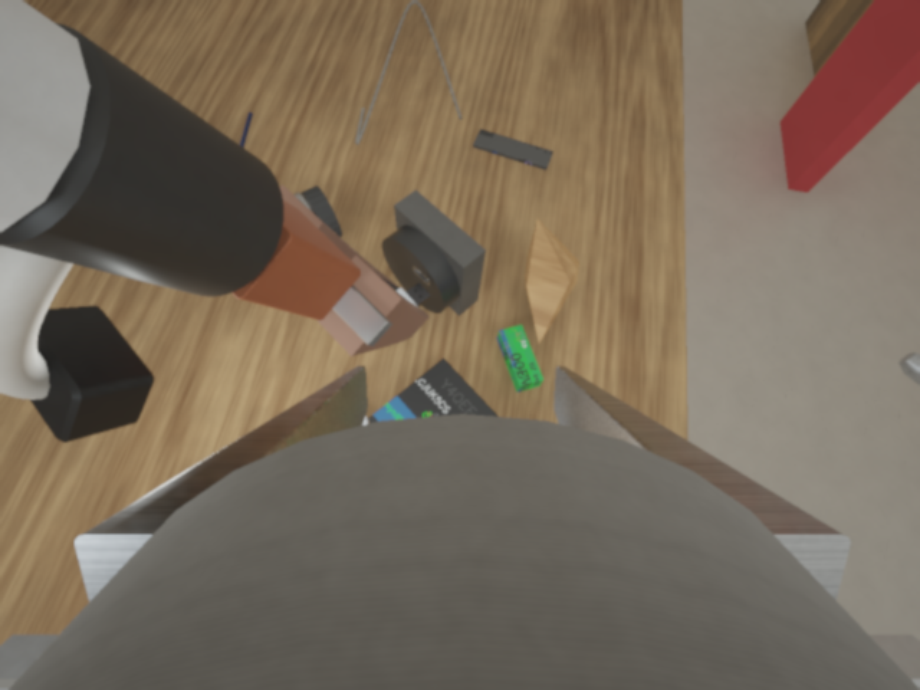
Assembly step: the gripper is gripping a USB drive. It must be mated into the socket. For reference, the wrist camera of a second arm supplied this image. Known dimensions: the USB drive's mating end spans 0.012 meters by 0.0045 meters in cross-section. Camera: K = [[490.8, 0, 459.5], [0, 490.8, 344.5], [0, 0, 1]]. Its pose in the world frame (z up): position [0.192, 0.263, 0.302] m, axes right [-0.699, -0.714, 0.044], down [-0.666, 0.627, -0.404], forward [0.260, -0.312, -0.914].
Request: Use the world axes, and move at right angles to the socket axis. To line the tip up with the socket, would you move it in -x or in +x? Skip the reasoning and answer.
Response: +x
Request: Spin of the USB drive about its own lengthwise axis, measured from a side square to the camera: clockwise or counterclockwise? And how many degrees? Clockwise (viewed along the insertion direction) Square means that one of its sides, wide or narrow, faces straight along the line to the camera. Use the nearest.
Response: Hard to tell from this view: somewhere between 6° clockwise and 30° counterclockwise. A closer look or another angle would help.
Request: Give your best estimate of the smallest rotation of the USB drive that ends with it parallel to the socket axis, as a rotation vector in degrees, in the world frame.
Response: [0, 0, 5]
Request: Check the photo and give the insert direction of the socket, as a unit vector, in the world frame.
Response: [0.00, -1.00, 0.00]
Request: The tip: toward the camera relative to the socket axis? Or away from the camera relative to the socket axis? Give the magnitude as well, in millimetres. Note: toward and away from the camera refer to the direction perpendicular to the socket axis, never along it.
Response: Hard to tell from this view: probably between 9.0 mm toward and 3.0 mm away. I'd look again from closer, or from another side.
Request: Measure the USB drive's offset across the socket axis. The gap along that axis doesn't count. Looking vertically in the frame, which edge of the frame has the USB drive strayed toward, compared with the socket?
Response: The bottom edge
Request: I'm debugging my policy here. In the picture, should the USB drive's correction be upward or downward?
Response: Upward
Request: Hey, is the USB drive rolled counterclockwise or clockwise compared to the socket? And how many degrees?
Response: Hard to tell from this view: somewhere between 9° clockwise and 27° counterclockwise. A closer look or another angle would help.
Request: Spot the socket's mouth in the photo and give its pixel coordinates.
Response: (421, 275)
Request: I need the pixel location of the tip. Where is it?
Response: (425, 290)
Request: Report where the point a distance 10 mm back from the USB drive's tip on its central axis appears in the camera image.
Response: (412, 299)
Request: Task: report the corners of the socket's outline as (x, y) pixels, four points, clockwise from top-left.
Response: (414, 267), (428, 279), (428, 284), (414, 271)
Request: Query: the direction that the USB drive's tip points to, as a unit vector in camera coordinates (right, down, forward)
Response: [0.77, -0.57, 0.29]
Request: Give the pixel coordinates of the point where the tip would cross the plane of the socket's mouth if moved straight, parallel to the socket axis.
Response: (430, 286)
